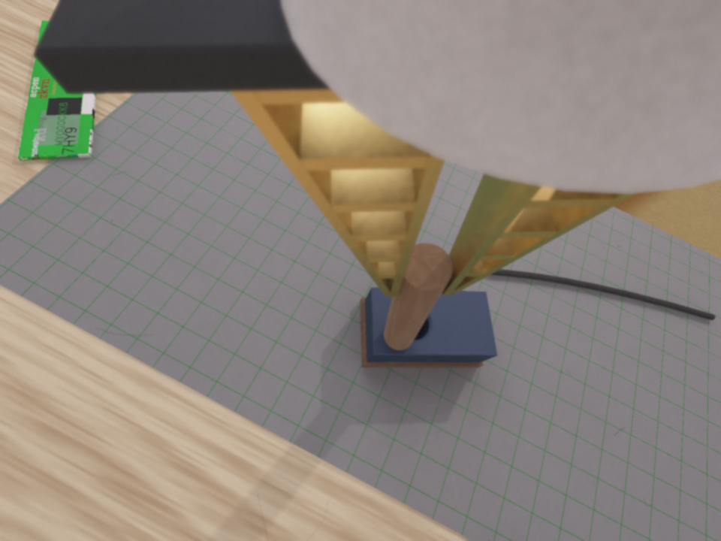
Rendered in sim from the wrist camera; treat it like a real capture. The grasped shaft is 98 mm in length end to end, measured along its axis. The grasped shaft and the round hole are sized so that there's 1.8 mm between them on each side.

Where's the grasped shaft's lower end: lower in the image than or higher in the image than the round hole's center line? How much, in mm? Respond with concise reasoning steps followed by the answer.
Leading end at (398, 335), round hole at (413, 322)
Gap along the axis ≈ 2.5 mm
Pushed straight in, it lands at (397, 336)
Its miss has a component of 14.5 px toward the bottom of the picture
Scale that way ≈ 1.64 px/mm
Offset = 14.5 / 1.64 = 8.8 mm
Answer: Lower, 8.8 mm
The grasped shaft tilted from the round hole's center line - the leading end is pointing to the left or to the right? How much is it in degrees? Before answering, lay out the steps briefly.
Leading end at (398, 335)
50 mm back along its center line: (409, 308)
If it were straight, that would be at (426, 307)
The difference has a component of 17.0 px to the left
At about 2.1 px/mm, that's 17.0 / 2.1 = 8.1 mm
Its back end leans asin(8.1 / 50) = 9° that way, so its leading end points to the right
Answer: Right, 9°
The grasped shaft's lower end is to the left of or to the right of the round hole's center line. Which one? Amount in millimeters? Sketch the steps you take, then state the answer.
Leading end at (398, 335), round hole at (413, 322)
Gap along the axis ≈ 2.5 mm
Pushed straight in, it lands at (397, 336)
Its miss has a component of 16.4 px to the left
Scale that way ≈ 1.62 px/mm
Offset = 16.4 / 1.62 = 10.1 mm
Answer: Left, 10.1 mm
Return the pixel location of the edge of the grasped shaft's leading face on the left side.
(383, 334)
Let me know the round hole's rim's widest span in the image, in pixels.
36 px
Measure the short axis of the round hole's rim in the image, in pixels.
32 px
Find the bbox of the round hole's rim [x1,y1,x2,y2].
[396, 305, 430, 339]
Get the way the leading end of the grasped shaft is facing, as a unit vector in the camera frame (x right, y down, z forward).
[0.00, 0.40, 0.92]
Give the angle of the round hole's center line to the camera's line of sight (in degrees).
24°
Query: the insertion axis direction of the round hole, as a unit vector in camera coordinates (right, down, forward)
[-0.16, 0.41, 0.90]
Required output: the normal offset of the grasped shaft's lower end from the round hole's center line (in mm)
13.4 mm
